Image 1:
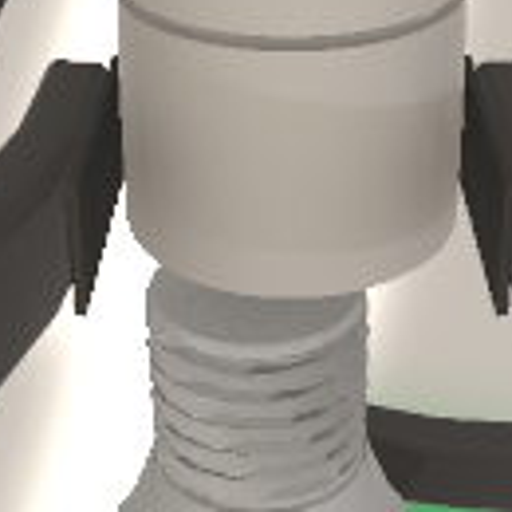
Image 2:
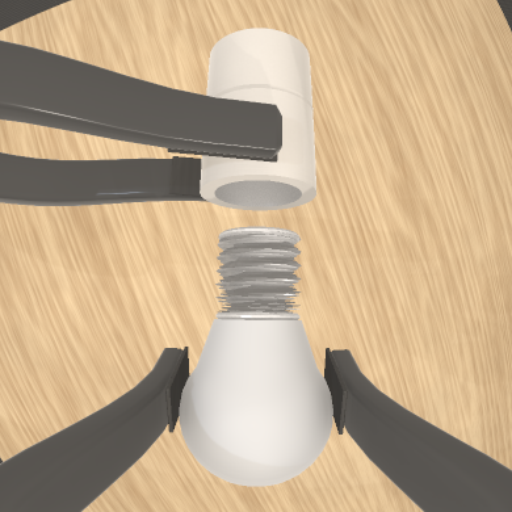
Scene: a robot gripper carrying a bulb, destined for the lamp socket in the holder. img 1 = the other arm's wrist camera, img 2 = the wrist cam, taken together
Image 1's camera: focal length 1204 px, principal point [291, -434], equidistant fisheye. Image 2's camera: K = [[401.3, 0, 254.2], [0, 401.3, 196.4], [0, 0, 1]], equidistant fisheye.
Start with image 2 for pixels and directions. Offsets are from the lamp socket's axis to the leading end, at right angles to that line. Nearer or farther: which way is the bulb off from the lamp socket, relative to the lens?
Farther

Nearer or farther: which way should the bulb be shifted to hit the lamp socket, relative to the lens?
Nearer
